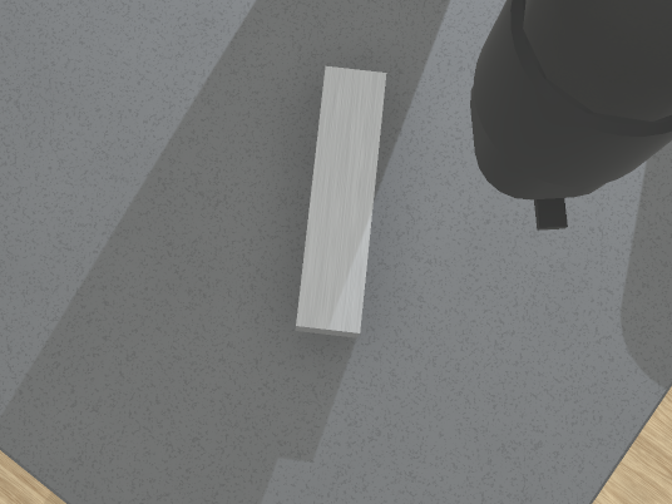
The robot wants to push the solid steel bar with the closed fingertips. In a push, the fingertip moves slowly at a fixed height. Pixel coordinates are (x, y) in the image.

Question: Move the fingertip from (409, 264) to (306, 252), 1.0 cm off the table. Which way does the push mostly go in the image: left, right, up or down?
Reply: left

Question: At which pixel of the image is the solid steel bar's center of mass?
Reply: (341, 201)

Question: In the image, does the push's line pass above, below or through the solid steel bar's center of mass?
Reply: Below it

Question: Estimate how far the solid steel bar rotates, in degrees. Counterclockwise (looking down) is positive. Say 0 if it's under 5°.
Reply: -27
